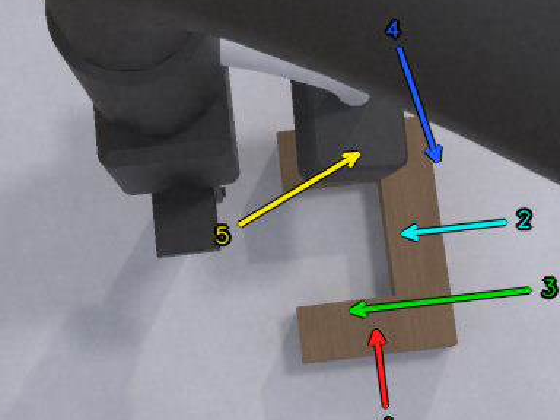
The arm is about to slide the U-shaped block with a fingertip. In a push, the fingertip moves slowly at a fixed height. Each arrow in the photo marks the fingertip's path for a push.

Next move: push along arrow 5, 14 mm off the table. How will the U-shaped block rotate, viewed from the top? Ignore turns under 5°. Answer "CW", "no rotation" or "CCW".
CW
